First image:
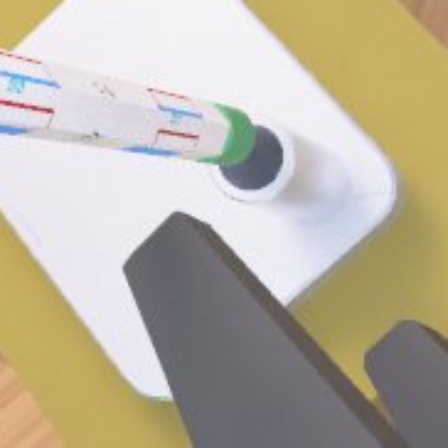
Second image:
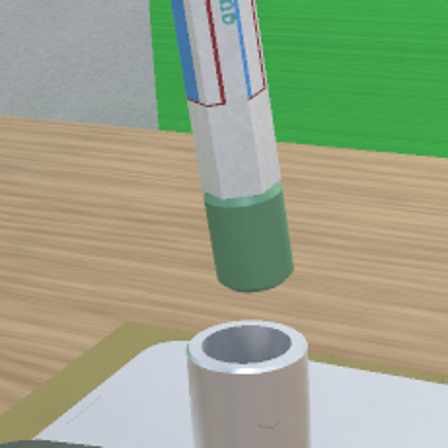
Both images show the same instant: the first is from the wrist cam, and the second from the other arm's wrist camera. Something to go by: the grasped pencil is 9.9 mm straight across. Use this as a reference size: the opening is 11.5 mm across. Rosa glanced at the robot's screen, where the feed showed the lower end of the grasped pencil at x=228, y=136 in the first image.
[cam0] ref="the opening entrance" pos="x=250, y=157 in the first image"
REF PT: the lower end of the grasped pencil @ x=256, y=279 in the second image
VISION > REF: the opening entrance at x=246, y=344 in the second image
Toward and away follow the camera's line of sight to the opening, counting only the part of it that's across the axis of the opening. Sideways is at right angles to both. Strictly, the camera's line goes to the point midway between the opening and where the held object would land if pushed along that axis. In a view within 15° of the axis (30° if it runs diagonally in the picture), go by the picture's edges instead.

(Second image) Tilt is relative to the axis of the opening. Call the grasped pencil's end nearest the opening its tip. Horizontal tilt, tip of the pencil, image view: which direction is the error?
Right

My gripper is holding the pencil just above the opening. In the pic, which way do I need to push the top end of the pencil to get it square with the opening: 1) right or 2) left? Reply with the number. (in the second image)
1

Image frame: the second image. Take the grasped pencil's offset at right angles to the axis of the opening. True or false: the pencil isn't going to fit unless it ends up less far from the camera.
True

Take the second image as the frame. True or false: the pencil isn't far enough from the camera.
False

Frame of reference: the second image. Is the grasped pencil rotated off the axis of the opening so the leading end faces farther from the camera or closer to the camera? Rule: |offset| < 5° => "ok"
ok

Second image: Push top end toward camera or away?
away

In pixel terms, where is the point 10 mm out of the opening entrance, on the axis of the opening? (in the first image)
x=230, y=148

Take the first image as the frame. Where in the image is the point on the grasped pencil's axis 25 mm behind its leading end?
x=174, y=126

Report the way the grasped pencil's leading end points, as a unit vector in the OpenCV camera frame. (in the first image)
[0.50, 0.11, 0.86]

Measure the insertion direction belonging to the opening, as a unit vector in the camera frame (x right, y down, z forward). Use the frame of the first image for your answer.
[0.50, 0.21, 0.84]

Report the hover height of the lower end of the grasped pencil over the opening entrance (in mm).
8.1

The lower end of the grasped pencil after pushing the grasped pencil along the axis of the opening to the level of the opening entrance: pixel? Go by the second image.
x=259, y=337

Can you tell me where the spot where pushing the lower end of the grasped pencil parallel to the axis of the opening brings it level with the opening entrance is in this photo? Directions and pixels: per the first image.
x=244, y=144

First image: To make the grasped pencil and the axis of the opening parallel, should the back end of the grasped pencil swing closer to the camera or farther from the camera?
Farther

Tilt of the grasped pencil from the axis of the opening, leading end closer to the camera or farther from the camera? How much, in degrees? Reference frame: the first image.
2.6° farther

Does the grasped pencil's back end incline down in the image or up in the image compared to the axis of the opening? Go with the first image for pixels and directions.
Down

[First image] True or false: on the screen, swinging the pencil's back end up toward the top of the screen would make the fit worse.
False

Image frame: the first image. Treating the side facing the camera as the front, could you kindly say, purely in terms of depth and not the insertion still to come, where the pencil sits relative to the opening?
Behind it

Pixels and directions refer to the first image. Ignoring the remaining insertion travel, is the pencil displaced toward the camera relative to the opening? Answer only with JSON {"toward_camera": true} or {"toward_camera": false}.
{"toward_camera": false}
